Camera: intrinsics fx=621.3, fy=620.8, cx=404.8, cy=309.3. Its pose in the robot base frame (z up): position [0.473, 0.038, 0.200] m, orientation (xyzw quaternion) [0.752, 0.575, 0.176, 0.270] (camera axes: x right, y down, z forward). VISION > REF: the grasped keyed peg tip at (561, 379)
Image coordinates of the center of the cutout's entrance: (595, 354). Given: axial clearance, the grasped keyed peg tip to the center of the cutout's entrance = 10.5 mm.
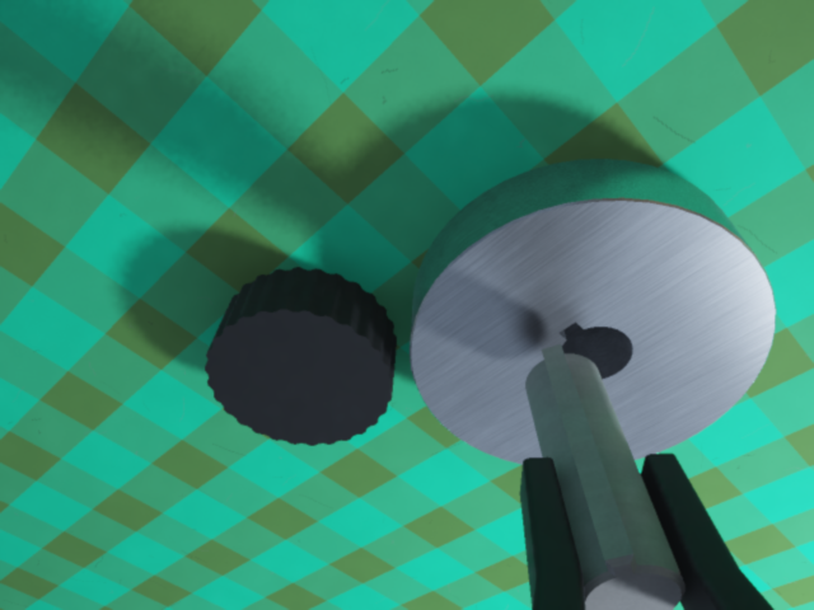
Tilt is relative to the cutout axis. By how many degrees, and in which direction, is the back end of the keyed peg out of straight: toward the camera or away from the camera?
2°, toward the camera
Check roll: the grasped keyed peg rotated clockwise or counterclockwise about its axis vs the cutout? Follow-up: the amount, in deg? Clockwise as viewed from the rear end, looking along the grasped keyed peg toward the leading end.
clockwise, 24 degrees
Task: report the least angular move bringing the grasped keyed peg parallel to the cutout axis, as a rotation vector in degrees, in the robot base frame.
[4, 2, 0]
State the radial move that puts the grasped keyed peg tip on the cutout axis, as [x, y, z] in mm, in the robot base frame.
[2.6, 10.9, 0.0]
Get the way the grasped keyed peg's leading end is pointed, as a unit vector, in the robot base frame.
[0.03, -0.07, -1.00]
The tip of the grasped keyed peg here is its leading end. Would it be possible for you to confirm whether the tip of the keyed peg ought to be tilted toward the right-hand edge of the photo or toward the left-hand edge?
It ought to be tilted toward the right-hand edge.
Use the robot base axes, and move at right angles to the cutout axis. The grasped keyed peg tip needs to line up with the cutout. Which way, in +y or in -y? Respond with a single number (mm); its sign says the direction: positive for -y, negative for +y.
-10.9
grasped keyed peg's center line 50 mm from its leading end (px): (613, 540)
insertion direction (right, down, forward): [0.05, -0.61, 0.79]
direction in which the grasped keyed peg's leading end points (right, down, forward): [-0.01, -0.57, 0.82]
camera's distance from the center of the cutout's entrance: 18.5 cm
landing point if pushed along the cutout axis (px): (555, 354)
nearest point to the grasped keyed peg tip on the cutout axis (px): (603, 380)
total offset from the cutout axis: 11.2 mm
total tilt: 4 degrees
